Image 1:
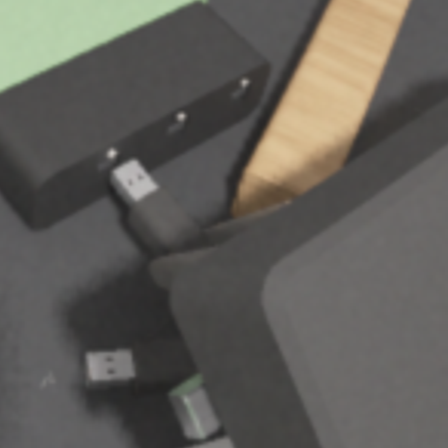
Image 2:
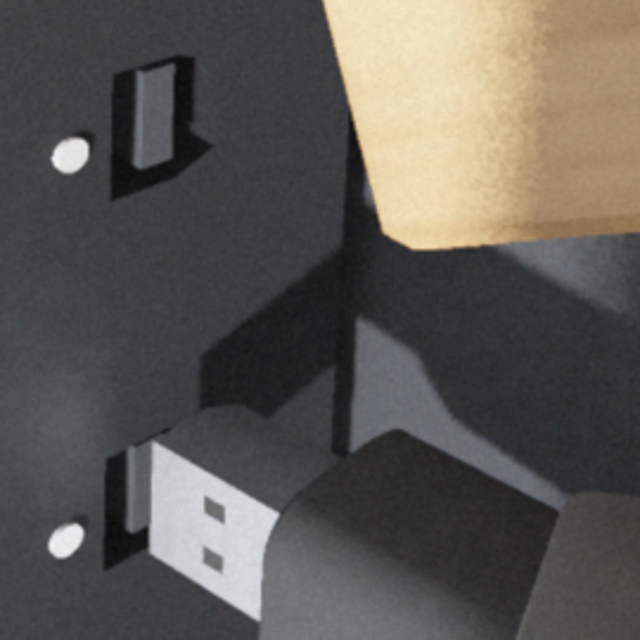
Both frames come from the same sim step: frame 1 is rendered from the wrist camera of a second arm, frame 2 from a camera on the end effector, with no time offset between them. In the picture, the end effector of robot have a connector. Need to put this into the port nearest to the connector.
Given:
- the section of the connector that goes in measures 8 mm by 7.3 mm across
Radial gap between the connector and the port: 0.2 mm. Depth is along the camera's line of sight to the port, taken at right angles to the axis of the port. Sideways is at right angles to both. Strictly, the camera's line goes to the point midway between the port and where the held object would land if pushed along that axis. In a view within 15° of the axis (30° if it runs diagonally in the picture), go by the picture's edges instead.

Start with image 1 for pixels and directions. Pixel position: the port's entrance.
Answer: (108, 167)
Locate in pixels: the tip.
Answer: (120, 171)
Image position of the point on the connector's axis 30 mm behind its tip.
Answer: (183, 250)
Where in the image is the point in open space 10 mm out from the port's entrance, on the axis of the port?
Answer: (129, 191)
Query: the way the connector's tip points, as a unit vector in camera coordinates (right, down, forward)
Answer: [-0.55, -0.71, 0.44]
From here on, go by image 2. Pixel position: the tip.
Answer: (193, 466)
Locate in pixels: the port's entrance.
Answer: (155, 489)
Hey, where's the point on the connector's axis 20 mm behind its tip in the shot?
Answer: (435, 606)
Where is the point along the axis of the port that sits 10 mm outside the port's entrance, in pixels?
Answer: (252, 565)
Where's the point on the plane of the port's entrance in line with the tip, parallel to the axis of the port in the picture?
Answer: (168, 448)
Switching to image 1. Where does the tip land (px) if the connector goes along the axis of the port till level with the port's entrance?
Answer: (115, 165)
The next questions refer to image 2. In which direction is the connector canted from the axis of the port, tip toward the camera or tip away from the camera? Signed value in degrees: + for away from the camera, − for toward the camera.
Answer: -4
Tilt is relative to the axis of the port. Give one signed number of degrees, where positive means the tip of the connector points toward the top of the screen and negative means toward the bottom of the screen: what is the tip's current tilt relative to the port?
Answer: -5
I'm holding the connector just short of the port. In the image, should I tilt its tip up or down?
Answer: Up
